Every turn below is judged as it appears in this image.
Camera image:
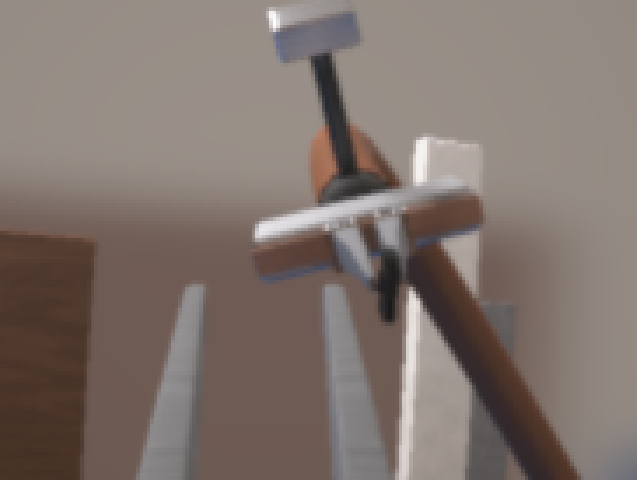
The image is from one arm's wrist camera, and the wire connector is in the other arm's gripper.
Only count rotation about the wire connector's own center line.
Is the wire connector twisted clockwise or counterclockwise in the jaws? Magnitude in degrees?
17° clockwise
